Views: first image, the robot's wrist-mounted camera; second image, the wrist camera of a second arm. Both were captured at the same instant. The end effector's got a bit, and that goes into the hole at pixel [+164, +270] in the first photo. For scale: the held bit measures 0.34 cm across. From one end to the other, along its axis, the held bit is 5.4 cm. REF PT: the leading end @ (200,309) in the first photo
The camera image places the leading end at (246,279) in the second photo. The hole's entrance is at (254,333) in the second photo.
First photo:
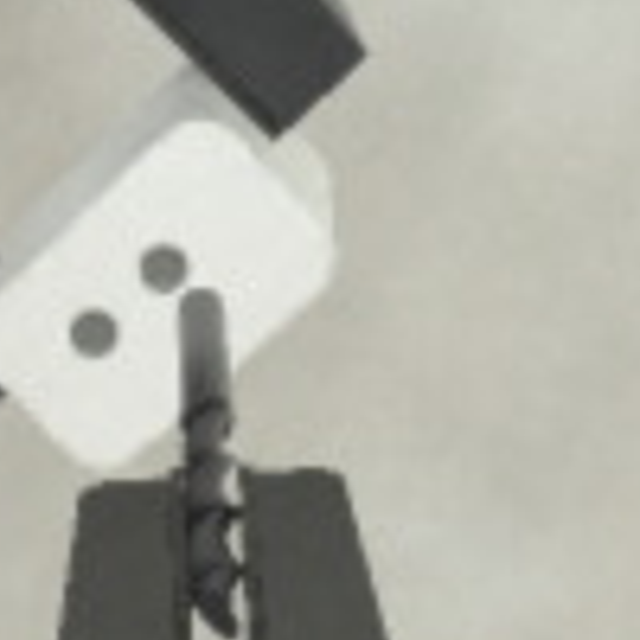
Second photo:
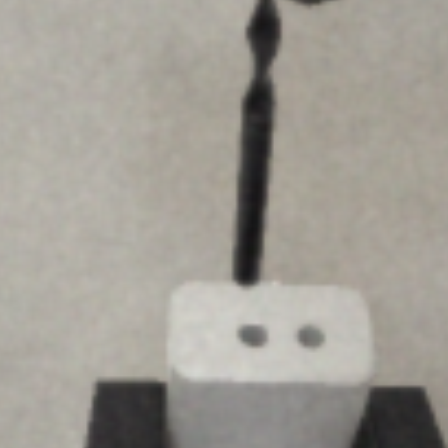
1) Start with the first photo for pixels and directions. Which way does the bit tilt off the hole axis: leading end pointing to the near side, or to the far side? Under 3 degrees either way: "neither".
neither
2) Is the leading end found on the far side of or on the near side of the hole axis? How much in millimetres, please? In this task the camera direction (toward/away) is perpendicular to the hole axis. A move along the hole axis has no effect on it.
Far side, 0.5 mm
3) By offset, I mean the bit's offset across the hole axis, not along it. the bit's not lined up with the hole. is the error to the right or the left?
to the right
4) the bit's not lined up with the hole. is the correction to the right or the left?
to the left
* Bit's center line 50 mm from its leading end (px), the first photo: (216,583)
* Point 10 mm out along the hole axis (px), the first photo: (158,311)
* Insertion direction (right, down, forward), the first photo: [0.10, -0.43, 0.90]
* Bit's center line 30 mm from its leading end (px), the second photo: (261,61)
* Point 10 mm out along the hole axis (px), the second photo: (262,275)
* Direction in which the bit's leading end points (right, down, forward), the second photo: [0.02, 0.60, 0.80]
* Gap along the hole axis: 6.8 mm
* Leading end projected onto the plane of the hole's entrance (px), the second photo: (240,317)
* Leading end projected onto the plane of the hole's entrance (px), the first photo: (203,281)
